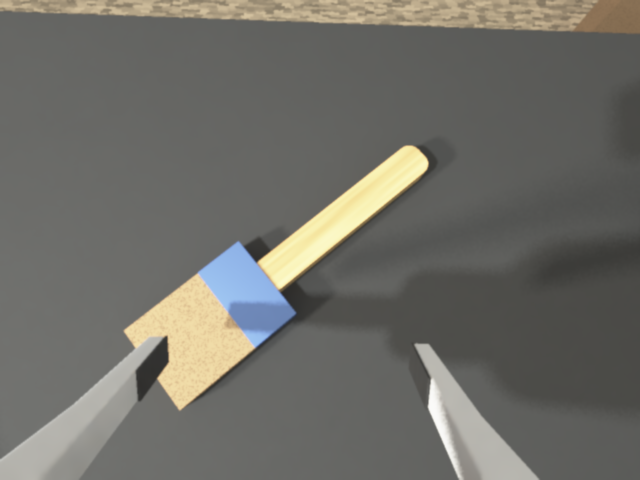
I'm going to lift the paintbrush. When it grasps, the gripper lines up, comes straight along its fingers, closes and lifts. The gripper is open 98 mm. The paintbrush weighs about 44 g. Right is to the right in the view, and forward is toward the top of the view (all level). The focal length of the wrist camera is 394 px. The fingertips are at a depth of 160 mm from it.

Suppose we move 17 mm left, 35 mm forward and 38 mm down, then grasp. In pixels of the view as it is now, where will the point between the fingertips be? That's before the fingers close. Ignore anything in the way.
[262, 277]

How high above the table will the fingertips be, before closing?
8 mm

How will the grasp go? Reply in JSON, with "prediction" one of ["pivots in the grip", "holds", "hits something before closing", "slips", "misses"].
{"prediction": "holds"}

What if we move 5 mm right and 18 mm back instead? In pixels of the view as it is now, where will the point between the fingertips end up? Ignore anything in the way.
[300, 398]

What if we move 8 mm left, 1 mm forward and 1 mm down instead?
[270, 349]

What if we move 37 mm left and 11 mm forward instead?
[199, 324]

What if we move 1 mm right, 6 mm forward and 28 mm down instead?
[294, 336]
